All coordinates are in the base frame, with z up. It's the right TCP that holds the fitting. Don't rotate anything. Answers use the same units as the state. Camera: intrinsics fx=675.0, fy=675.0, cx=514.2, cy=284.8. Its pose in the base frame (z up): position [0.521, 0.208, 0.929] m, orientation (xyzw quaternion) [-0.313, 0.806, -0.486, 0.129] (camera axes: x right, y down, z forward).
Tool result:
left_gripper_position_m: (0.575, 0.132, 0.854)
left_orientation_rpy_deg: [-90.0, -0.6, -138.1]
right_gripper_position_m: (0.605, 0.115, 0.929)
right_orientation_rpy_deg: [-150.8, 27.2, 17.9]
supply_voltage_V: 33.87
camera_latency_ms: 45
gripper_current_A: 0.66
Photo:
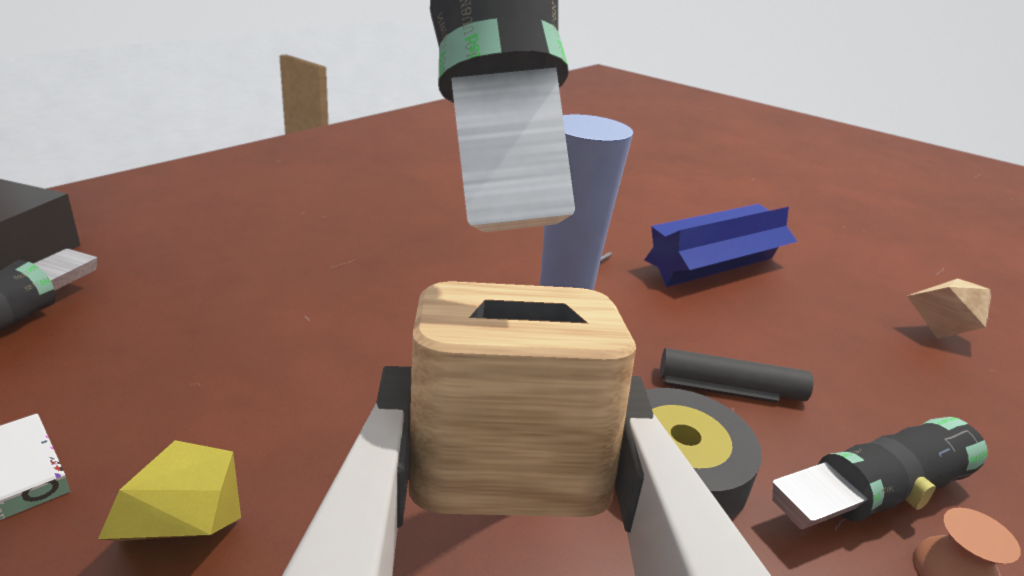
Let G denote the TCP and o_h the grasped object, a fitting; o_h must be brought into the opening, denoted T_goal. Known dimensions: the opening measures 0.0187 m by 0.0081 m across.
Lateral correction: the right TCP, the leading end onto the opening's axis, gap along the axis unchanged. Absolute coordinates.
(0.603, 0.114, 0.929)
